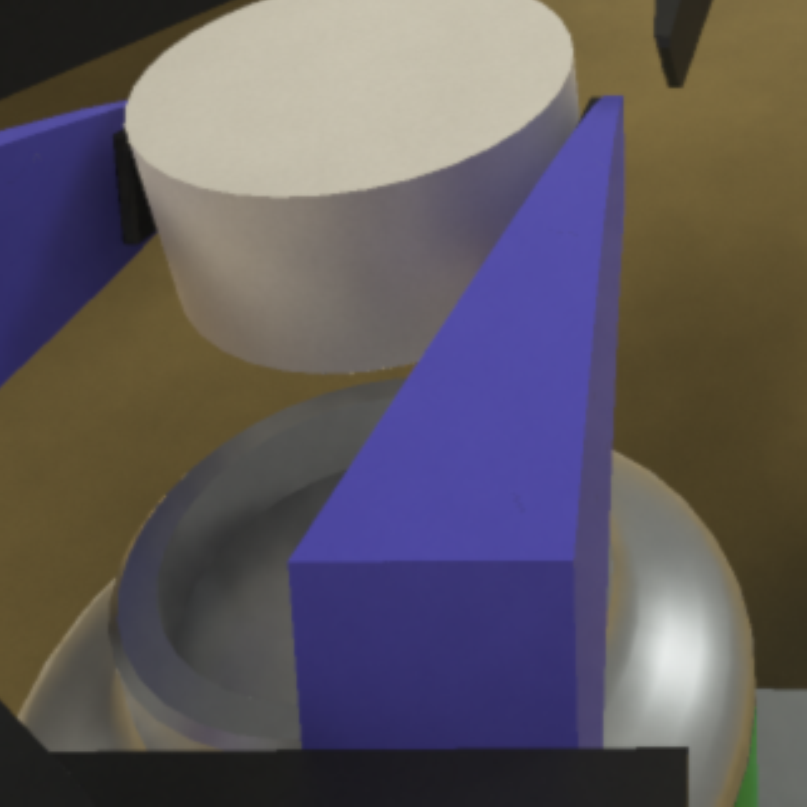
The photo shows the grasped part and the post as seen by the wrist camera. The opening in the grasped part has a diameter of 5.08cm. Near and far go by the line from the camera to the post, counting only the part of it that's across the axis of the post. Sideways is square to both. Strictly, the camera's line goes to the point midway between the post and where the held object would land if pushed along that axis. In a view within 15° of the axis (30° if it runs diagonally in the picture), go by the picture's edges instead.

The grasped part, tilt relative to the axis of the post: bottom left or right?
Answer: right
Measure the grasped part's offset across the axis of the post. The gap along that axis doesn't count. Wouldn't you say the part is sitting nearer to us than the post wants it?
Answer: No
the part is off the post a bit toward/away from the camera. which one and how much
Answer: away, 49 mm
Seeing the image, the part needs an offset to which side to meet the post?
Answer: The left
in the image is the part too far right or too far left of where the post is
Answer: too far right
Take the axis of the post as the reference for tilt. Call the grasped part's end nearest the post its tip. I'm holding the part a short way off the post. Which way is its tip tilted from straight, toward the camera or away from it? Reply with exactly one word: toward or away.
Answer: away
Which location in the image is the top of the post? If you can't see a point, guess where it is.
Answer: (369, 528)
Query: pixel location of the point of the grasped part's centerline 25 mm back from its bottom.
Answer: (359, 75)
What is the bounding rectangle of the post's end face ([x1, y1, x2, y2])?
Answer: [118, 378, 598, 737]
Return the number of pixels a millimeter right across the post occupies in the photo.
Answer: 10.5
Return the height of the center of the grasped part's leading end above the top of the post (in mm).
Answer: 4 mm
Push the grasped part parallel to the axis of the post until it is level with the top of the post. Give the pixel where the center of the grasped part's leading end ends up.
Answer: (394, 257)
